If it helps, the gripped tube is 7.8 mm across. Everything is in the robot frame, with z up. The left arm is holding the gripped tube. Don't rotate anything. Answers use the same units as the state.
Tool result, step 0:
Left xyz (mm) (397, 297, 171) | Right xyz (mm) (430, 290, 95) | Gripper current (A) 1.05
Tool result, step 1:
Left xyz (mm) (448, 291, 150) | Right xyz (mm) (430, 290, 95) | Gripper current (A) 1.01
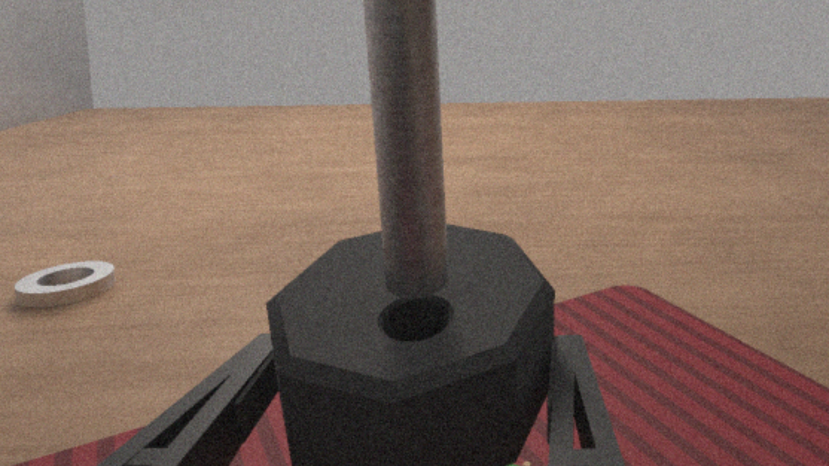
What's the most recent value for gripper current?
1.01 A
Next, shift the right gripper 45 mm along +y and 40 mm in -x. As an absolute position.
(390, 335, 95)
